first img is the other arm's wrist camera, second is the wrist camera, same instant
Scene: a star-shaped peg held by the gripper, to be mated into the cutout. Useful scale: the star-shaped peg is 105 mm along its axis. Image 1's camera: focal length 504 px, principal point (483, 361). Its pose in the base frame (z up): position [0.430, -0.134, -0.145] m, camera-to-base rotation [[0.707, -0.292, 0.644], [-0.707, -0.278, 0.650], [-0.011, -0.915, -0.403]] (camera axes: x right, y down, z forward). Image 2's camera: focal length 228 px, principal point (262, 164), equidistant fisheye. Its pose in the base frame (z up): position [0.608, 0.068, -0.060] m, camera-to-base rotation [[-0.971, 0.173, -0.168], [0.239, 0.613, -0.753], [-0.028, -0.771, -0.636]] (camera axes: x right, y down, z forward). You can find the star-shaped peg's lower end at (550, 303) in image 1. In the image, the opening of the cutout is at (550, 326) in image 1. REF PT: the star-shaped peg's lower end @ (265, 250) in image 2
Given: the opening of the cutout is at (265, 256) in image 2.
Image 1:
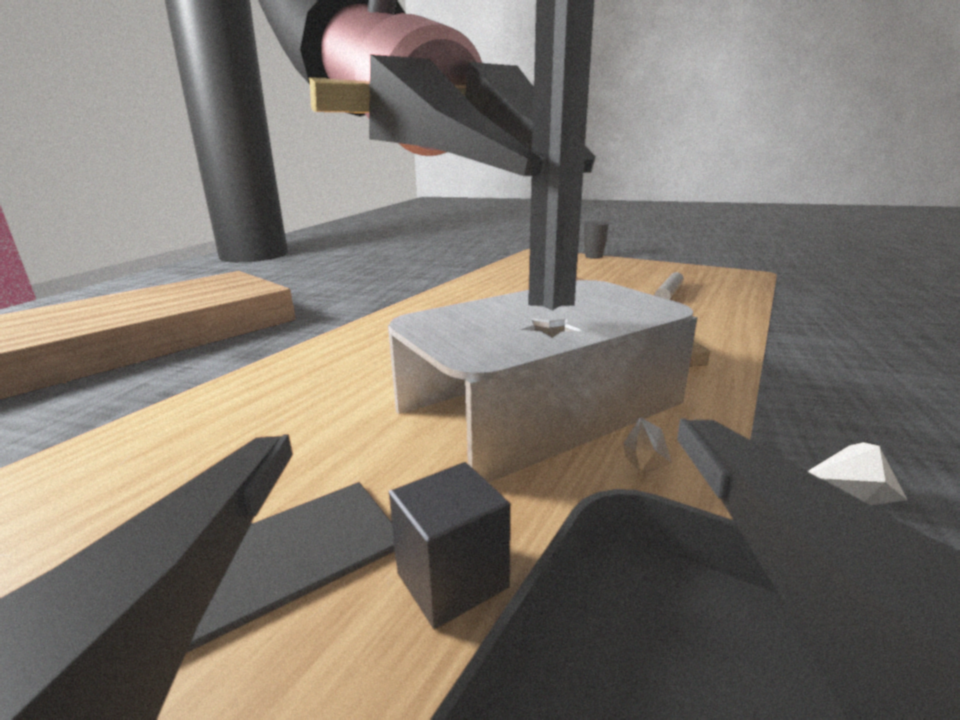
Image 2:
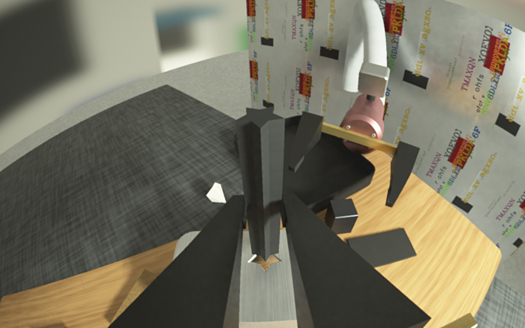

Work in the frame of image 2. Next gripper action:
It's lined up and straight, so guide it straight in.
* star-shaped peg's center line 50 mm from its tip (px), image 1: (556, 175)
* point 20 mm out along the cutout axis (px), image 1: (552, 280)
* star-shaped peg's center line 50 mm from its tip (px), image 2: (263, 206)
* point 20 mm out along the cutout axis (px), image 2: (264, 243)
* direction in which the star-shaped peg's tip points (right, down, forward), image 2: [0.03, 0.77, 0.64]
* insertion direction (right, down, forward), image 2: [0.03, 0.77, 0.64]
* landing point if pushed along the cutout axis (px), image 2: (265, 256)
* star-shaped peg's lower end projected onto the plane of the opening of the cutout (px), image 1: (549, 326)
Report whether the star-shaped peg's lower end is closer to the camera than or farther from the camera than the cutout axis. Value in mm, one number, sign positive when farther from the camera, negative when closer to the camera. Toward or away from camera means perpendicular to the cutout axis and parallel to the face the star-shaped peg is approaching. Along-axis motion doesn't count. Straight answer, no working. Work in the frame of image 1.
-0.3
